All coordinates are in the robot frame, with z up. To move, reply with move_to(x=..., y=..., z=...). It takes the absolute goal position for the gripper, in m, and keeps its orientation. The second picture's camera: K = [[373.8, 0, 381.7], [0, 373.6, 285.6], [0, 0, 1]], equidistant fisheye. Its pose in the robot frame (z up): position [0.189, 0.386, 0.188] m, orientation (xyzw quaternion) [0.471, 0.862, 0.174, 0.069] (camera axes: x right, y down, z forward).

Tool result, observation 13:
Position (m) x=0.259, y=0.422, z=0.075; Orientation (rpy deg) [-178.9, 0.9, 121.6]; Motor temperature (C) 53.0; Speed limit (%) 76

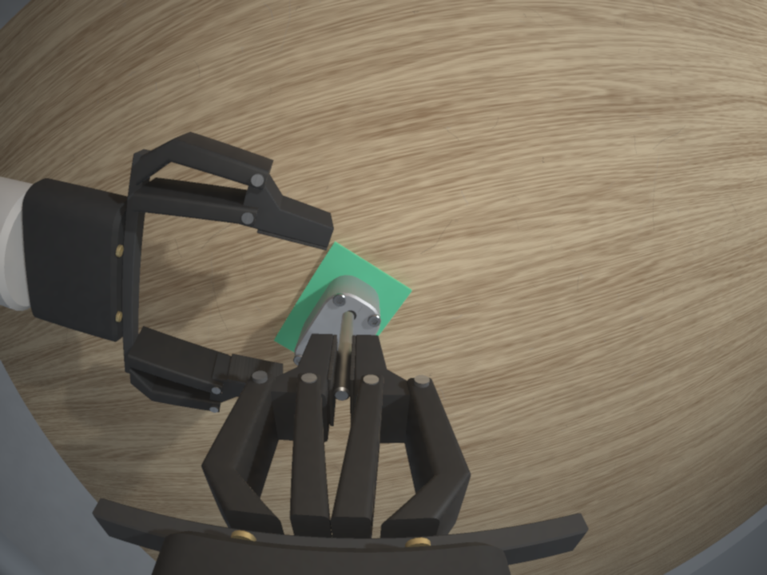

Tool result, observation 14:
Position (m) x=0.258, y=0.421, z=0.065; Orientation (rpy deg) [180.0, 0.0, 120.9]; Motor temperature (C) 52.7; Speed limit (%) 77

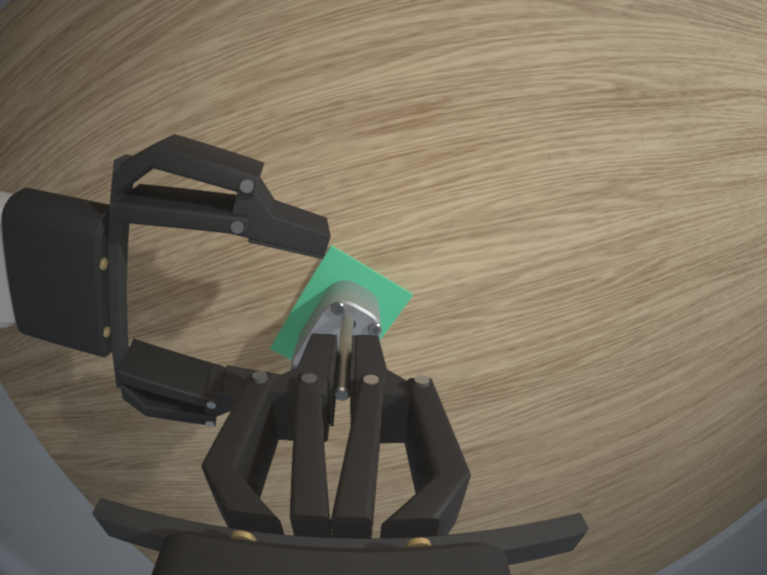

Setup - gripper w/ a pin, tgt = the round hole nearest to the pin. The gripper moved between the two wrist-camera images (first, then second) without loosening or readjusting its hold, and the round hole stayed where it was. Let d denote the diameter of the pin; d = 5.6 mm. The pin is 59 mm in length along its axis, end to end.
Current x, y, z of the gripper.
x=0.258, y=0.421, z=0.065
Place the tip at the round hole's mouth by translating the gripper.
move_to(x=0.262, y=0.424, z=0.063)
